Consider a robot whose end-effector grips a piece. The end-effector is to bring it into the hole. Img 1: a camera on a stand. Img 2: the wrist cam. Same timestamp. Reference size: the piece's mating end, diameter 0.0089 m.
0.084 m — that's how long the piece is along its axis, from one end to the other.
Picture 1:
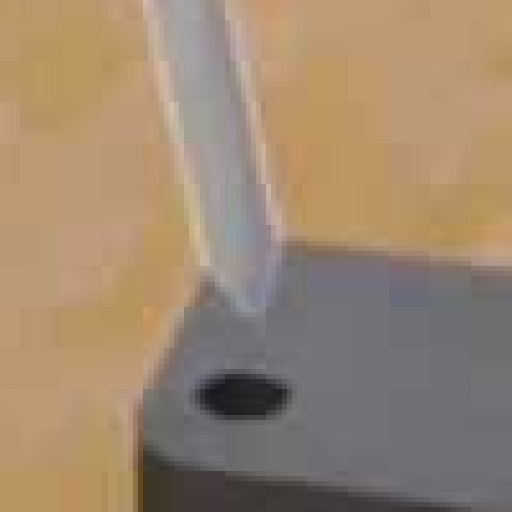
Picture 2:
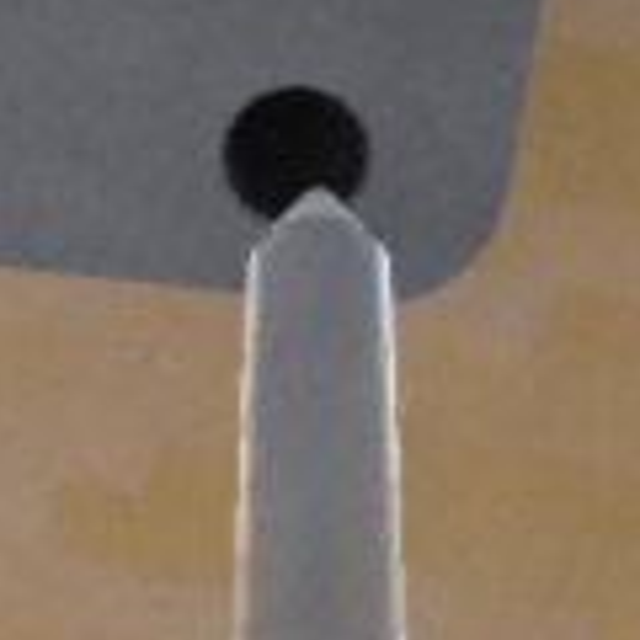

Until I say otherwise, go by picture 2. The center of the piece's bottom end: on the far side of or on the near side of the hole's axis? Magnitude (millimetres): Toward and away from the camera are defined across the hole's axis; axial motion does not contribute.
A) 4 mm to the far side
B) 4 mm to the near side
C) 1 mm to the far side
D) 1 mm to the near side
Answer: D
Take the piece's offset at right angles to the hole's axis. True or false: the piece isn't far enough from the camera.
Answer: True
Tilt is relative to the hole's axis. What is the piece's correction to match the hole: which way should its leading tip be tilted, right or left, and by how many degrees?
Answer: Left, 1.6 degrees
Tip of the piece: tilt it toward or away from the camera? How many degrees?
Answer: Away, 11.0°
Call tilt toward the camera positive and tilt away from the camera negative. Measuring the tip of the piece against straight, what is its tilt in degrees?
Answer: +11.0°
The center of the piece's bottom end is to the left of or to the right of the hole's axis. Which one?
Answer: Right
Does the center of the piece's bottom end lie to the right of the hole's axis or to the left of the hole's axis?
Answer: Right
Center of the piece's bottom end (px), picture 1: (254, 312)
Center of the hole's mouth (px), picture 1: (243, 393)
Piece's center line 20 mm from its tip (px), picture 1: (220, 155)
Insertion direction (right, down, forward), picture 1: [0.07, 0.81, 0.58]
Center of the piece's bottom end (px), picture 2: (318, 203)
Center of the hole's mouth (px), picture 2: (295, 159)
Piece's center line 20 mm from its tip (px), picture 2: (318, 392)
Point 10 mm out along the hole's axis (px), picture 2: (297, 214)
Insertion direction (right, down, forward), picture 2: [-0.02, -0.50, 0.87]
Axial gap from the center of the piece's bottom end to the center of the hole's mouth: 12 mm
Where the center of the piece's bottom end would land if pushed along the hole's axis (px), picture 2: (315, 139)
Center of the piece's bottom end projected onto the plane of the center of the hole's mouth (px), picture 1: (254, 401)
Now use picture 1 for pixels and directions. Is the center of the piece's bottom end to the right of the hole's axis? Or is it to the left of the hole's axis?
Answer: Right
